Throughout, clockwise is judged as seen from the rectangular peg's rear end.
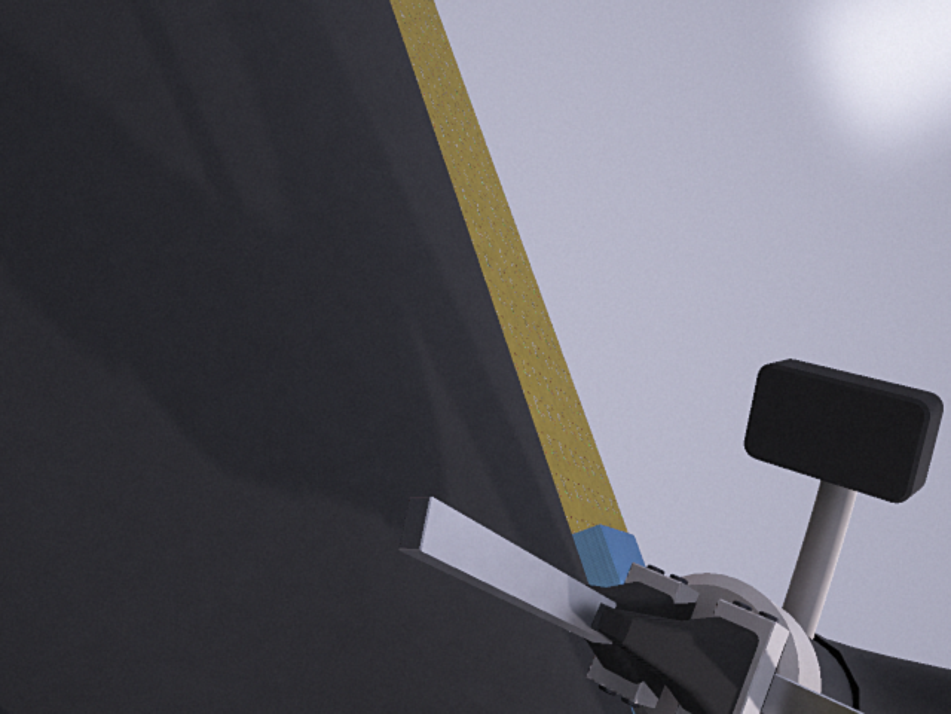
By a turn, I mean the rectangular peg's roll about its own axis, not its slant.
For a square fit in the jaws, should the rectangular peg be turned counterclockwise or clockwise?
Counterclockwise
